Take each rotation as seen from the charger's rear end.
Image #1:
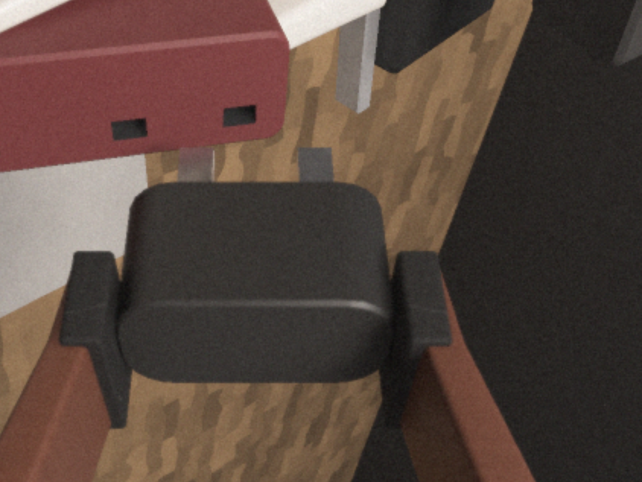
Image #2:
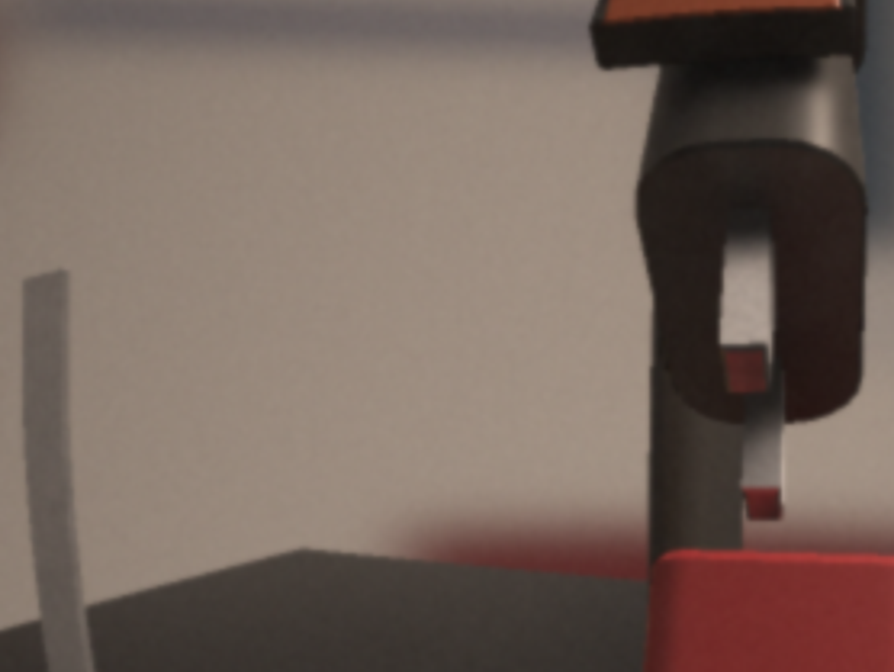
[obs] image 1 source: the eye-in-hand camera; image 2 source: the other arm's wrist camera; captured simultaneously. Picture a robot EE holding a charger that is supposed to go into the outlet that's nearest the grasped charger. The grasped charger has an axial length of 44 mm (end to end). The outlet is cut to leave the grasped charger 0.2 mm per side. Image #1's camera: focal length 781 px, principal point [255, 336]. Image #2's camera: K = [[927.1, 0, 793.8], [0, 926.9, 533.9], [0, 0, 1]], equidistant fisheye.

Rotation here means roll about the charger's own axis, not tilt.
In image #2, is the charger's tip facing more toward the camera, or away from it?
Toward
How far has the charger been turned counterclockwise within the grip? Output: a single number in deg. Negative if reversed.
0.0
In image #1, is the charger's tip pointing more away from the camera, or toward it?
Away
